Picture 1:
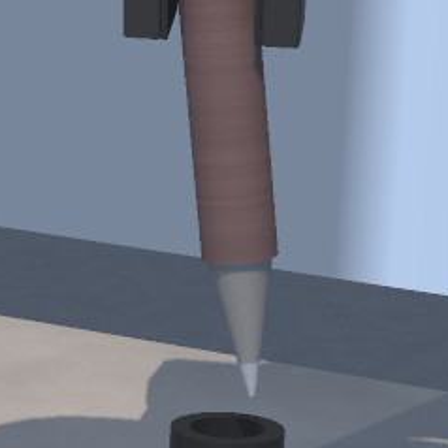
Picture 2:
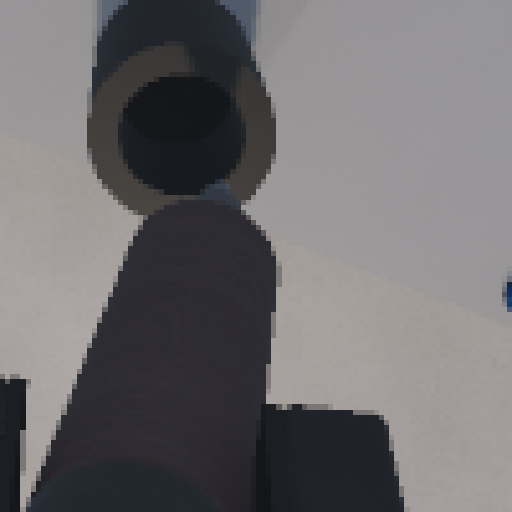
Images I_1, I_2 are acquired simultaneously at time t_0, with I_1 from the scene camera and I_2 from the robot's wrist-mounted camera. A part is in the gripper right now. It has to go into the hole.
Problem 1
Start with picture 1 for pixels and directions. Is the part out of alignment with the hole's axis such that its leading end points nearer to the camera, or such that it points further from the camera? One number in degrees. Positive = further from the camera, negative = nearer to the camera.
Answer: 0
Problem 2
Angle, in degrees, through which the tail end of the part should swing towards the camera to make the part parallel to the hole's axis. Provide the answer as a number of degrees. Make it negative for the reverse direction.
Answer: 0
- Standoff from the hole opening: 8 mm
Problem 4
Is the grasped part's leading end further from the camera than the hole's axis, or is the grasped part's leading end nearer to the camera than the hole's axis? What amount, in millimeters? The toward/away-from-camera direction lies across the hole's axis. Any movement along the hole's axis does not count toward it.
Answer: Nearer, 4 mm
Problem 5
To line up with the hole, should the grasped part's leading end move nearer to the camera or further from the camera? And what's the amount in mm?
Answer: Further, 4 mm
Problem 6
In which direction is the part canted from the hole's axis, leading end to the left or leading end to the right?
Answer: Right
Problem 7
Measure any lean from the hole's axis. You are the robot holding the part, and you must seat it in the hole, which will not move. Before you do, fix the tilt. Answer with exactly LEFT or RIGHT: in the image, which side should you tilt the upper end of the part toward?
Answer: RIGHT
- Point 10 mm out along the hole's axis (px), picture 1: [230, 377]
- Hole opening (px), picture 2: [181, 135]
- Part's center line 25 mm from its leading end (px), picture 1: [240, 265]
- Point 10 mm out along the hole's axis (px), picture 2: [184, 160]
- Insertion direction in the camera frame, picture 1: [-0.06, 0.92, 0.39]
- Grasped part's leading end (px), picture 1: [251, 394]
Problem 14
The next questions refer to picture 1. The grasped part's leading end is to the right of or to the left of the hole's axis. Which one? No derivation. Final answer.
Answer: Right
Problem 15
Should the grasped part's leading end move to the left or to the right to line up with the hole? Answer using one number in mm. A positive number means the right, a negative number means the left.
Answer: -4
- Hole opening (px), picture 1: [227, 427]
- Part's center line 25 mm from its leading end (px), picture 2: [203, 264]
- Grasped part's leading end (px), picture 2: [221, 187]
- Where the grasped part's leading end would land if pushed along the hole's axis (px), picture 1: [249, 433]
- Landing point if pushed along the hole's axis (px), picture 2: [217, 167]
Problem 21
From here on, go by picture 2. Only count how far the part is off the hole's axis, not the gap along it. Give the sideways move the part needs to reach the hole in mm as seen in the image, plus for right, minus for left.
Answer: -4 mm
